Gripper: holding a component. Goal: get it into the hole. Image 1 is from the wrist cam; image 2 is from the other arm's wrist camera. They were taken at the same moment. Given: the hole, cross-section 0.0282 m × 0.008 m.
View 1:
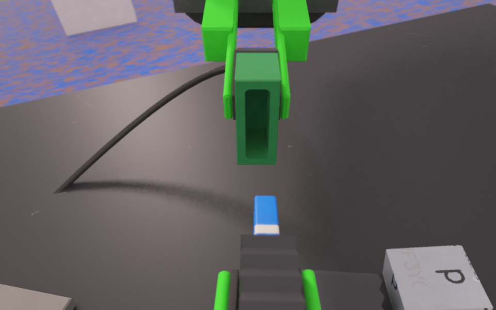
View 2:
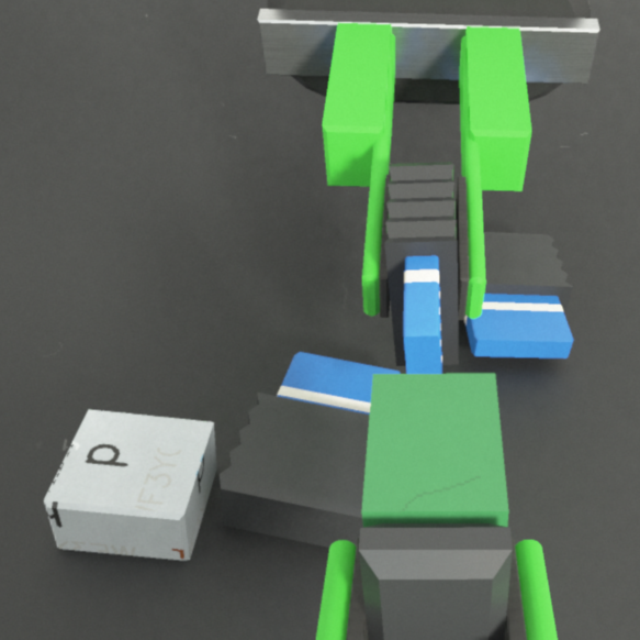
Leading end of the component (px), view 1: (263, 228)
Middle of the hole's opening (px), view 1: (257, 126)
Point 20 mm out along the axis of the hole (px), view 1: (257, 166)
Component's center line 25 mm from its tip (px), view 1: (266, 302)
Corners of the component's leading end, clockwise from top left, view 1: (255, 195), (275, 196), (270, 257), (252, 257)
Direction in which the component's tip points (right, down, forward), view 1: [0.01, -0.54, 0.84]
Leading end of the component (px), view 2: (424, 385)
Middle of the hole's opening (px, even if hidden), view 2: (434, 468)
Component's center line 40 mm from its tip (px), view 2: (424, 237)
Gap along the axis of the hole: 31.1 mm
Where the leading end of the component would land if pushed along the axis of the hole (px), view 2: (423, 538)
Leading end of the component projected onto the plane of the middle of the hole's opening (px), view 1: (261, 160)
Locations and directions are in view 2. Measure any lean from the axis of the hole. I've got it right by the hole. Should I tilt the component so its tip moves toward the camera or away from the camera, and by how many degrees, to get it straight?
Tip toward the camera, 7°
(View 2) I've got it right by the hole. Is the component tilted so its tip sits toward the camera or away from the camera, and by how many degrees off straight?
Tip away from the camera, 7°
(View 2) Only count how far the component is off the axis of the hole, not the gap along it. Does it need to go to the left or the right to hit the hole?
right
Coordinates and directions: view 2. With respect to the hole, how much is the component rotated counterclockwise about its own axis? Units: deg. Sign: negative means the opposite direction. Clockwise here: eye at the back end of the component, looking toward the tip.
-1
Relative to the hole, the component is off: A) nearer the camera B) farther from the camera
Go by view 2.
B
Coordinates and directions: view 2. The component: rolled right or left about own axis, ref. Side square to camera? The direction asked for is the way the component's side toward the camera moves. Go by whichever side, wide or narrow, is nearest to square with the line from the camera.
Left
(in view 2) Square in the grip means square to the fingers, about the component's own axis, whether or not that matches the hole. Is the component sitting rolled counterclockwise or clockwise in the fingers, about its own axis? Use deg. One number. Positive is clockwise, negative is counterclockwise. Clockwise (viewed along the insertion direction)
4
